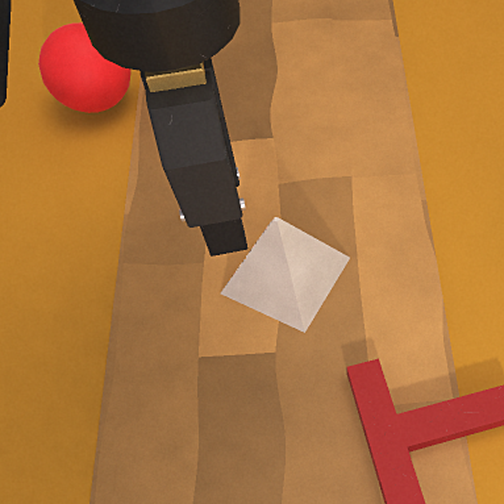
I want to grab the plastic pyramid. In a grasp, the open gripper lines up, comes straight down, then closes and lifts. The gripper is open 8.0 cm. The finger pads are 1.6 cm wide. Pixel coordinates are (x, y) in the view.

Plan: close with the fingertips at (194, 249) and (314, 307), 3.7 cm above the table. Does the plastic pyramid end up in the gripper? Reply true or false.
false
